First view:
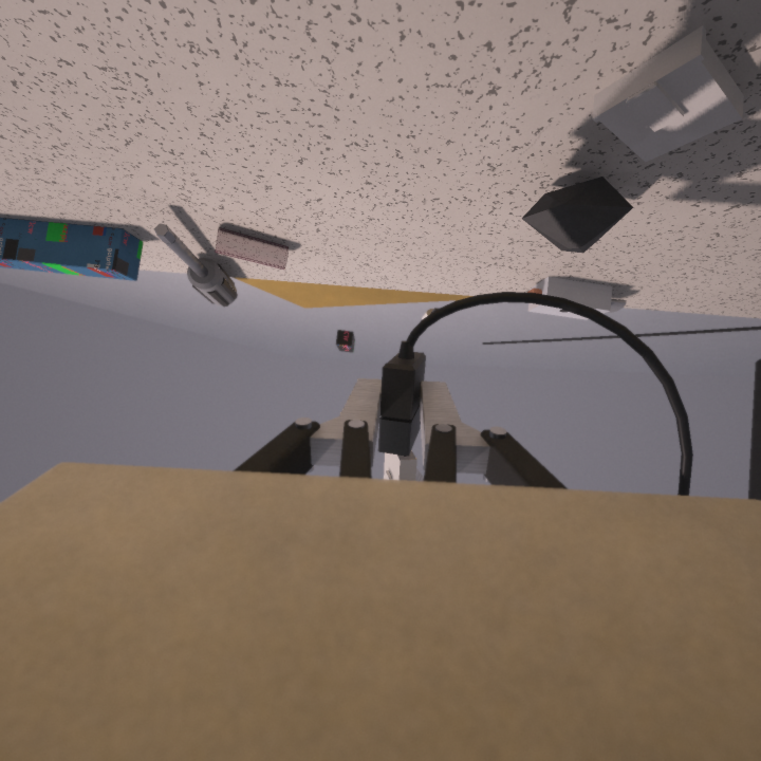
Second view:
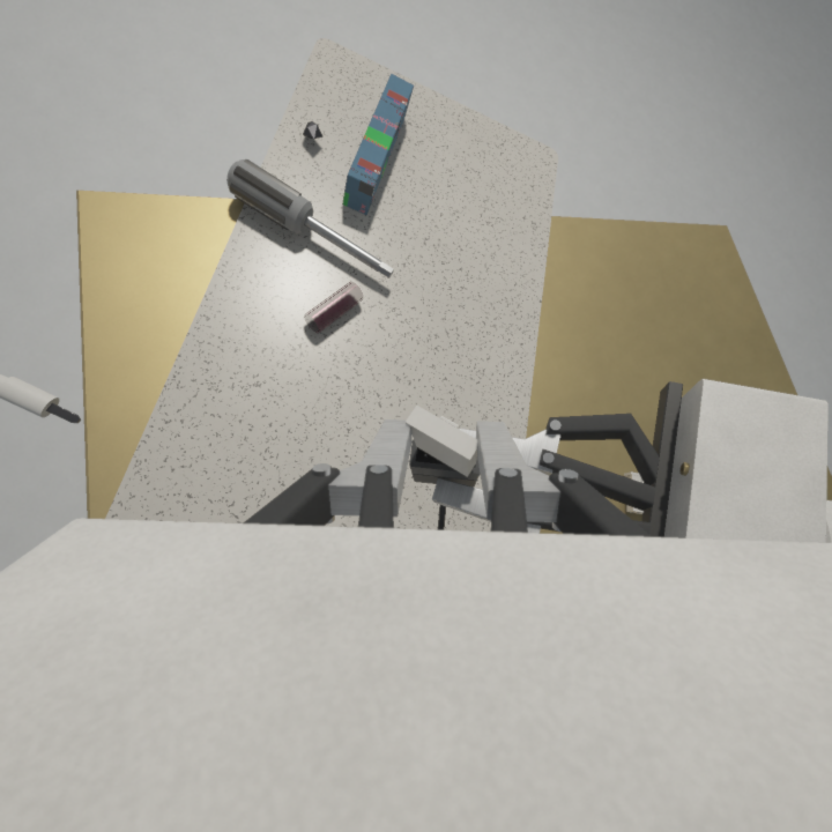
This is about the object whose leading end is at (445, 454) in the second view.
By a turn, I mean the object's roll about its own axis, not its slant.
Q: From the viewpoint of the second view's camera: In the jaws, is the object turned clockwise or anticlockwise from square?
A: Clockwise

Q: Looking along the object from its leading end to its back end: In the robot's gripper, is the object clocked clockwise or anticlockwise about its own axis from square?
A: Anticlockwise
